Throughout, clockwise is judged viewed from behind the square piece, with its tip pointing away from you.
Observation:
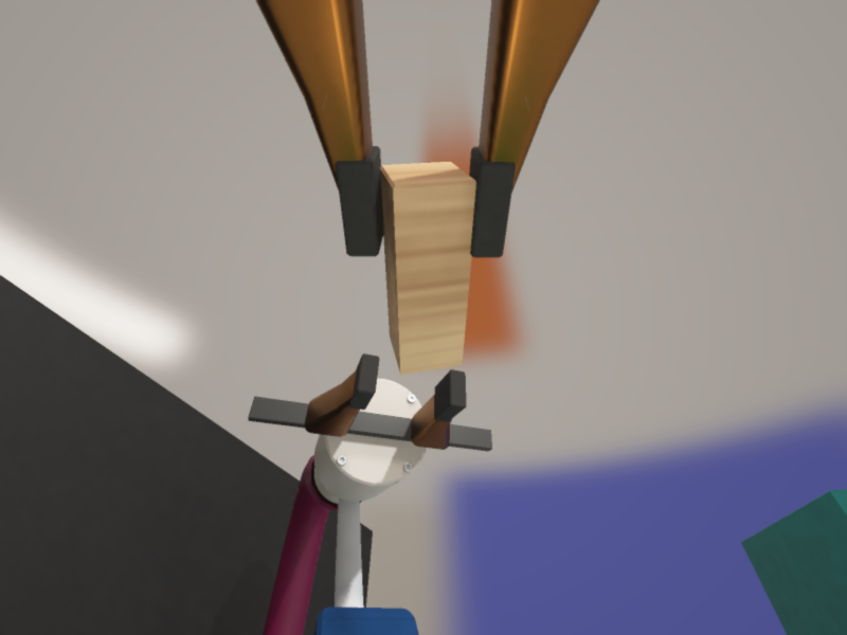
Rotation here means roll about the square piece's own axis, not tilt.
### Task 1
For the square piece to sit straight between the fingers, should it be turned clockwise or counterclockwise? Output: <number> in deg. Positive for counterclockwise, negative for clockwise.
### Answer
-15

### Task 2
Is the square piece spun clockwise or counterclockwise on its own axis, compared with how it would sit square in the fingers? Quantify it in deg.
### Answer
counterclockwise, 15°
